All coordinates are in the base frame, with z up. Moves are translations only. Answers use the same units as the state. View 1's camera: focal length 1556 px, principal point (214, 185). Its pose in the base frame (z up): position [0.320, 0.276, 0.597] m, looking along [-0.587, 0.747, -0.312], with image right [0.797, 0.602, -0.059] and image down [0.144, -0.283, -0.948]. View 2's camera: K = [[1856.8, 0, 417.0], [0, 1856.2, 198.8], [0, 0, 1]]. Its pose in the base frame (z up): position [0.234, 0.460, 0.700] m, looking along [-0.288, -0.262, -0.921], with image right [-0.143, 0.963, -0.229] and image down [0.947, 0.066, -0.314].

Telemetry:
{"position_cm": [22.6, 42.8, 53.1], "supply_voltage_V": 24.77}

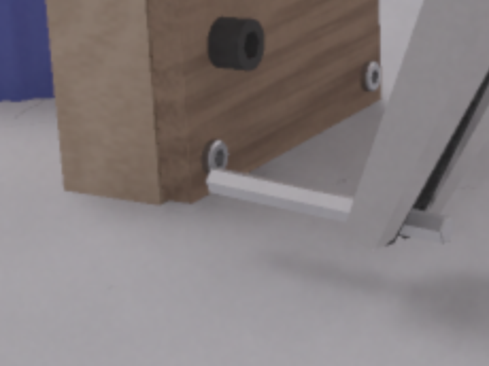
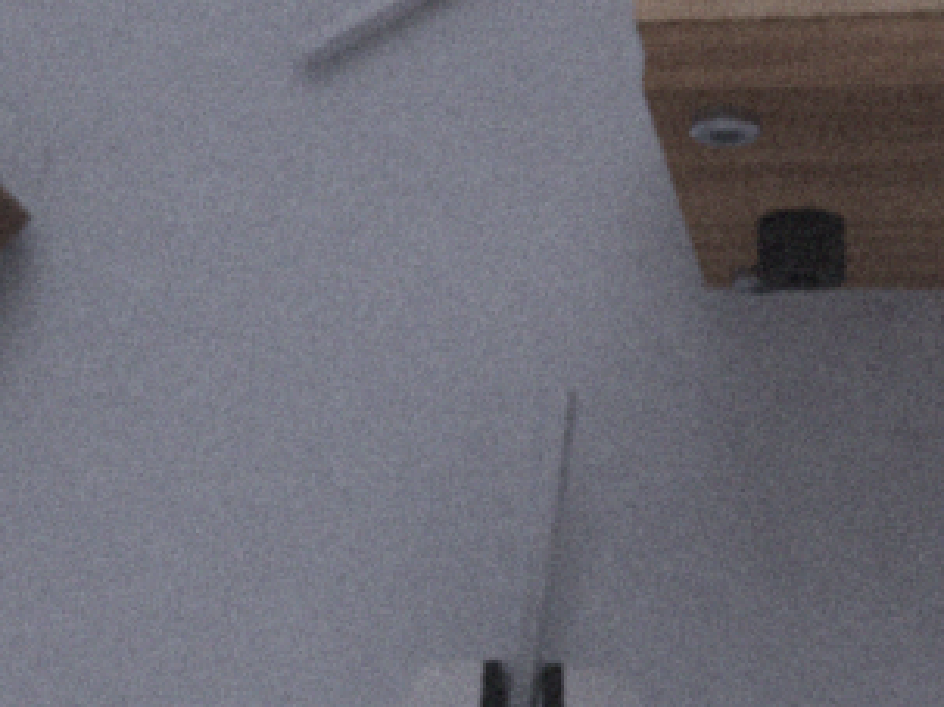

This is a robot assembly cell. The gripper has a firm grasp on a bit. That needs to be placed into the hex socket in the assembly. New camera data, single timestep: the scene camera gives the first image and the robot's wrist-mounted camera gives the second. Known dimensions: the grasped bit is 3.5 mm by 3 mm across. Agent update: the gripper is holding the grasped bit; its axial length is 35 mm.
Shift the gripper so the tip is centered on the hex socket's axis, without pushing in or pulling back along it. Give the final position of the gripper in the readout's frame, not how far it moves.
[22.4, 45.0, 54.4]
